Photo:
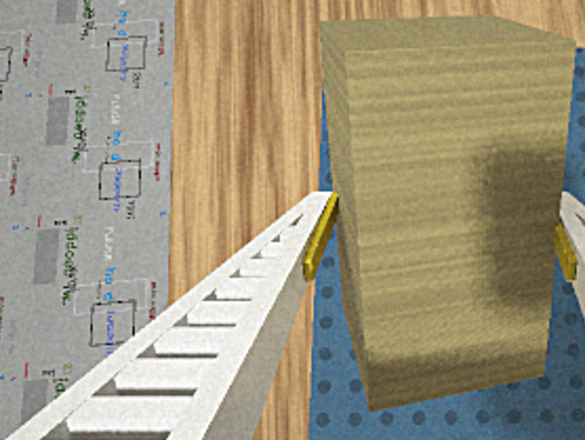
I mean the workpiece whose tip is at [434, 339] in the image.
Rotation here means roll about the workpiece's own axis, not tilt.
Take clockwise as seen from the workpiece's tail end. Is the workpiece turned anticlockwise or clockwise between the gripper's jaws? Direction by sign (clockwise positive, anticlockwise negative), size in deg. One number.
-17
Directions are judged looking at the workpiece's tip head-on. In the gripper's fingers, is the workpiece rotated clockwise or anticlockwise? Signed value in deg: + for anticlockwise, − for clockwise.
-17
